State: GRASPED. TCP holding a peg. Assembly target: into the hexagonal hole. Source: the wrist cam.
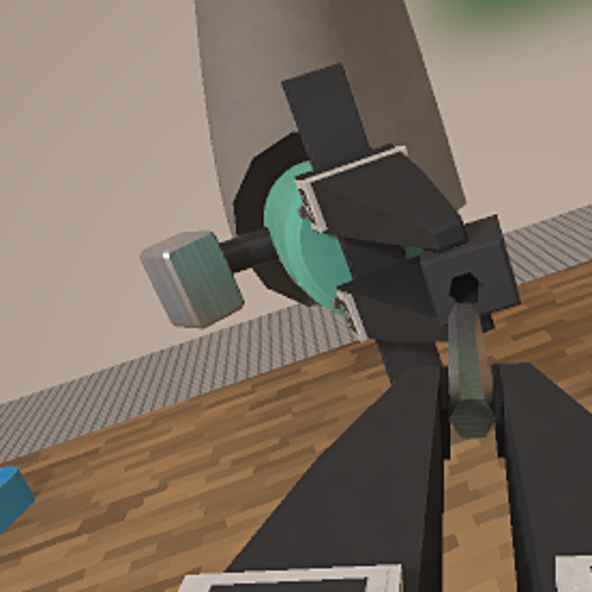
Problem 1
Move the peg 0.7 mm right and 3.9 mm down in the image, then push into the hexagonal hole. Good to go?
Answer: Not yet. That move goes the wrong way. Swing the peg's back end 4 deg down in the image, pivoting on its tip. Twist it 15 deg counterclockwise, as seen from its back end. Shift the peg 0.7 mm right and 3.9 mm up in the image. Then slide it straight in.
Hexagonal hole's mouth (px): (466, 289)
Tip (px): (463, 317)
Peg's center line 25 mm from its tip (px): (465, 340)
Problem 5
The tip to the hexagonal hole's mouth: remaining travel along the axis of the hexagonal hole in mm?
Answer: Can't tell exactly from nearly end-on: roughly 5 to 29 mm. A side view would help.
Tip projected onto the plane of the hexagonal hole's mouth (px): (463, 304)
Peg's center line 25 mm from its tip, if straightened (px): (464, 348)
